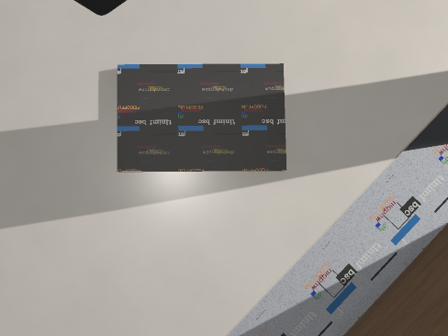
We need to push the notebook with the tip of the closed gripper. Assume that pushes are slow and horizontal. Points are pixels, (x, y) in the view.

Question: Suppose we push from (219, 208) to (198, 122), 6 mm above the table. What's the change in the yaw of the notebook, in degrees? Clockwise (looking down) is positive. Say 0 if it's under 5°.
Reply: 0
